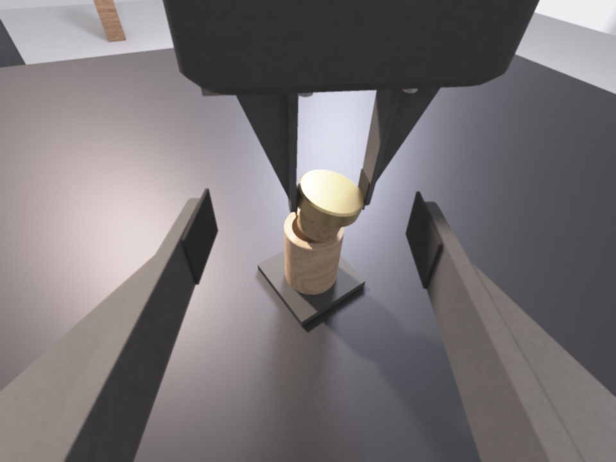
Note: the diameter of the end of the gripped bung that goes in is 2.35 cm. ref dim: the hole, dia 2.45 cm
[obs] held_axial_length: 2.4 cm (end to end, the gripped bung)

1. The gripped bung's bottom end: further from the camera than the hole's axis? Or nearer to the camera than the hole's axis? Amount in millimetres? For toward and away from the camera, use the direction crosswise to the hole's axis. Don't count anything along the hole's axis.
2.7 mm nearer

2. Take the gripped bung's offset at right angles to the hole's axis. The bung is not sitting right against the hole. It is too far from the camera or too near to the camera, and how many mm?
Too near to the camera, by 2.7 mm.
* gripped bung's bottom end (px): (317, 225)
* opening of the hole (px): (314, 226)
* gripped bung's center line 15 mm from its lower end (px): (326, 204)
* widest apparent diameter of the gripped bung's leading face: 42 px
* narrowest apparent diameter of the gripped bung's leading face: 28 px
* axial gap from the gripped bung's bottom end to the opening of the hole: 3.5 mm
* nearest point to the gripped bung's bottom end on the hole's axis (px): (314, 221)
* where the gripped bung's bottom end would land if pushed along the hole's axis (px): (317, 230)
